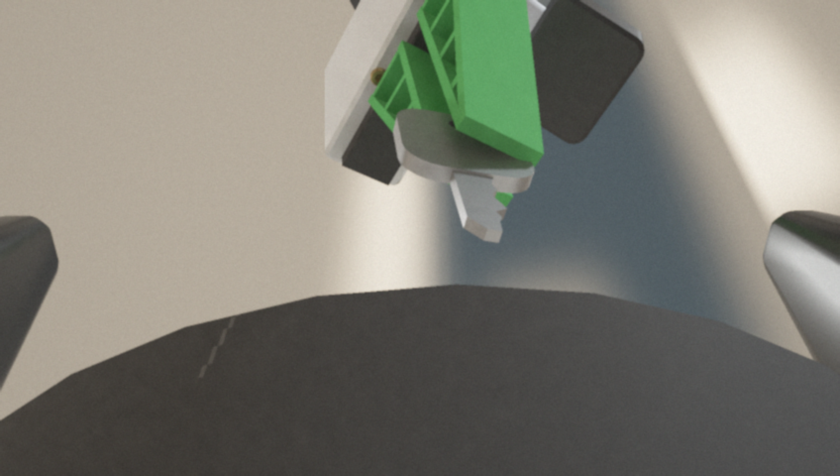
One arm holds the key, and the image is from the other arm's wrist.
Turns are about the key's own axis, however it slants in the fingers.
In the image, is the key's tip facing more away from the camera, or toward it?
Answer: Toward
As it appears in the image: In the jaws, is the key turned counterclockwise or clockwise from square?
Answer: Counterclockwise
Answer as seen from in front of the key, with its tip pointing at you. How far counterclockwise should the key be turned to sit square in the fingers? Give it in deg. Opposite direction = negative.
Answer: -16
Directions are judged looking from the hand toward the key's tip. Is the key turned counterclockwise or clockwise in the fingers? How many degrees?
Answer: Clockwise, 16°
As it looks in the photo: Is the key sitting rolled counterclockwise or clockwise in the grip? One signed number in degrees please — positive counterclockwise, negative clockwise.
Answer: 16
